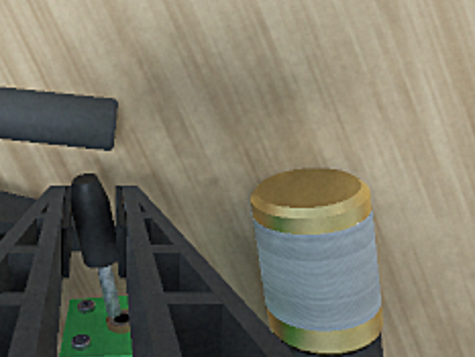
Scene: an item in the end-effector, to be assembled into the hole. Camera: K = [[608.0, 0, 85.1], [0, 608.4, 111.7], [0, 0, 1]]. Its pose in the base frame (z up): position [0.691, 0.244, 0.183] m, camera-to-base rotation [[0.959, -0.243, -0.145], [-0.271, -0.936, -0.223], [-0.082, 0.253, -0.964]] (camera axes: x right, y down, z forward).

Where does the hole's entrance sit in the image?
(122, 318)
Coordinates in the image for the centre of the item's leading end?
(114, 314)
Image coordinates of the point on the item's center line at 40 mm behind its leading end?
(85, 182)
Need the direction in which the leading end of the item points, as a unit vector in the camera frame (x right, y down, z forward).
[0.20, 0.93, 0.30]
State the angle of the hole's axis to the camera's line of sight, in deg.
57°
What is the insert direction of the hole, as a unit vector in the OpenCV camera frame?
[0.13, 0.96, 0.24]
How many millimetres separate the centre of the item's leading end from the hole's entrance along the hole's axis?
1.7 mm
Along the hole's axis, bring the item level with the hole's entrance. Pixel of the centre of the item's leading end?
(115, 320)
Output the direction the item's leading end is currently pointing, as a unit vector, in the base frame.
[-0.08, -0.99, -0.07]
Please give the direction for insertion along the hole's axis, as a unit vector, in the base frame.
[-0.15, -0.99, 0.00]
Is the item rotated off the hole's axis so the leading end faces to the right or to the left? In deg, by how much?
right, 4°
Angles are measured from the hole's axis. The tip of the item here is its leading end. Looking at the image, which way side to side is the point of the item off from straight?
Right
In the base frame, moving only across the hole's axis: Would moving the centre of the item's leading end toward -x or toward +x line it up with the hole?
+x
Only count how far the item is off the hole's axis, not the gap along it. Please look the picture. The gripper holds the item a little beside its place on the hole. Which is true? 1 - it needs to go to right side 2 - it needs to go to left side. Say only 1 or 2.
1
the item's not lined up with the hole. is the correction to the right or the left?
to the right
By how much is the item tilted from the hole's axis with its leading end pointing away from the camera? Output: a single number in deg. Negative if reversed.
+4
